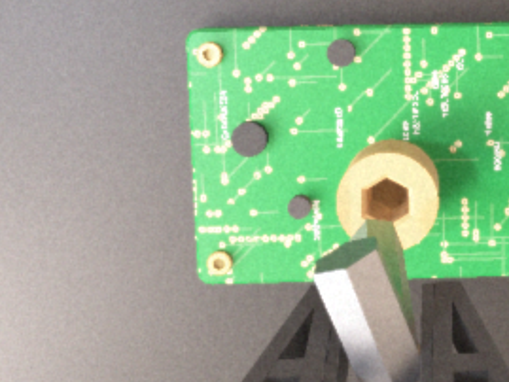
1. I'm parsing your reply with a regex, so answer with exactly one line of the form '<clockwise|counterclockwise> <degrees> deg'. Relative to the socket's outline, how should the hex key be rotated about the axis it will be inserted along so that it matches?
clockwise 20 deg

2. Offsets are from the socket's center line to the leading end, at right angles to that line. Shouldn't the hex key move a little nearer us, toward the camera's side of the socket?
Yes

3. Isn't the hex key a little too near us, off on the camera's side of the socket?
No

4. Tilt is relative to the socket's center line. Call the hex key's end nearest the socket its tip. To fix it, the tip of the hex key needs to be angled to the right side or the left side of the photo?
It needs to be angled to the right side.

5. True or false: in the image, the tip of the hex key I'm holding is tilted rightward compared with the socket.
False
